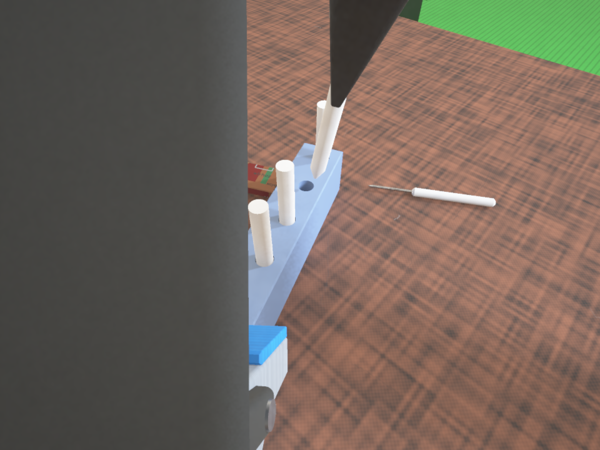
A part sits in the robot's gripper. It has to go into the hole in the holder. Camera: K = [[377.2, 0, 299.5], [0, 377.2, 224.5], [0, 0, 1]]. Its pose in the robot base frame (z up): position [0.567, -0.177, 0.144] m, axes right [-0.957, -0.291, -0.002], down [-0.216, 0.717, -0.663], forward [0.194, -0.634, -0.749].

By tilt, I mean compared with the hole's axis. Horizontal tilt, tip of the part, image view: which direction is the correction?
Right

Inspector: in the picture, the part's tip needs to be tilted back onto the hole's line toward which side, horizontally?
Right

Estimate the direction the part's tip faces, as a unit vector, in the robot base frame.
[0.17, -0.04, -0.98]

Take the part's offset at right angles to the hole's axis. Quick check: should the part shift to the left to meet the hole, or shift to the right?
It should shift to the left.

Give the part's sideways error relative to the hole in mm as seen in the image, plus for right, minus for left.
+5.4 mm

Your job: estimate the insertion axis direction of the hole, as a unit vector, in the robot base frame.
[0.00, 0.00, -1.00]

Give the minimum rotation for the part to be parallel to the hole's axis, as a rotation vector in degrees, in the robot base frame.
[2, 10, 0]

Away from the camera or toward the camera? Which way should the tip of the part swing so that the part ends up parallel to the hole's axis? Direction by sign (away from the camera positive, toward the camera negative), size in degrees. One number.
-5

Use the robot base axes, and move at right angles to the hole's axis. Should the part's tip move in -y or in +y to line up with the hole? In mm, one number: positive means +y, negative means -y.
0.9

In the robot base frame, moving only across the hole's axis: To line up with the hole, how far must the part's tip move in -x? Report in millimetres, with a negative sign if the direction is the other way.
-5.4

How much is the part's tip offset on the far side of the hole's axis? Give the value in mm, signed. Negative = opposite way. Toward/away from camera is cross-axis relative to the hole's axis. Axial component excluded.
-0.5
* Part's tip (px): [315, 177]
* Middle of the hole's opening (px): [305, 185]
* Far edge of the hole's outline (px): [306, 180]
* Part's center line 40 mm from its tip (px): [330, 122]
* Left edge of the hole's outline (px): [298, 185]
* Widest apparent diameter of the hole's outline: 16 px
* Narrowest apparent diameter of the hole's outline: 11 px
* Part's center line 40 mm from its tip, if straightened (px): [317, 117]
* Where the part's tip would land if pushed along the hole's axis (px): [315, 186]
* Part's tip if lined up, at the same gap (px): [306, 176]
